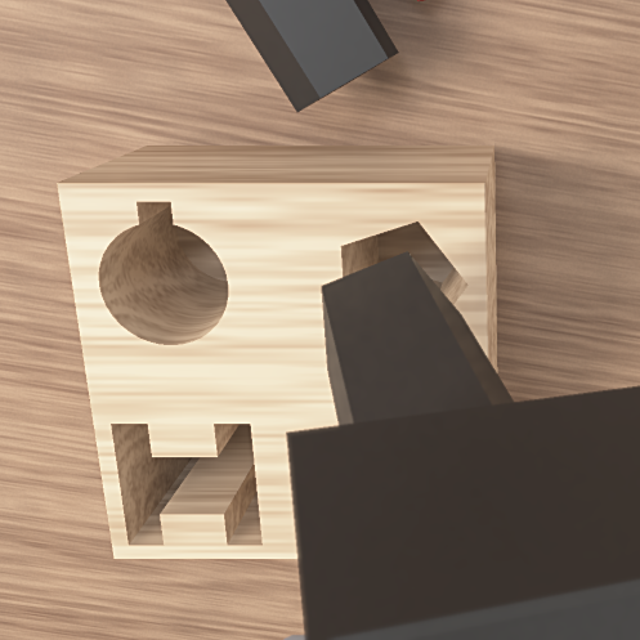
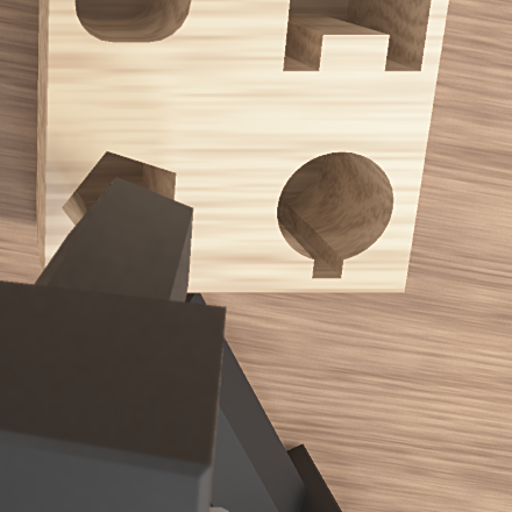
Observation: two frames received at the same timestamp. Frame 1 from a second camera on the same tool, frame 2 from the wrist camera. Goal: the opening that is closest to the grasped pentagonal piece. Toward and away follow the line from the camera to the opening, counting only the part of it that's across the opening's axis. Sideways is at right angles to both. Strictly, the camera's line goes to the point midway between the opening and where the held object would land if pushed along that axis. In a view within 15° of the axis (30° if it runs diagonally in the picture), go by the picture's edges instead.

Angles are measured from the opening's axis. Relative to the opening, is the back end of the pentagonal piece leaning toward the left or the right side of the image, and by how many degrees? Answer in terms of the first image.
Toward the right side, 16 degrees
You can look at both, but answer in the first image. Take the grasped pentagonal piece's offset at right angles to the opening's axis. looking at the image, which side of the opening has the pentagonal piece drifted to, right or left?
right
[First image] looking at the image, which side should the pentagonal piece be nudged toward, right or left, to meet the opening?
left
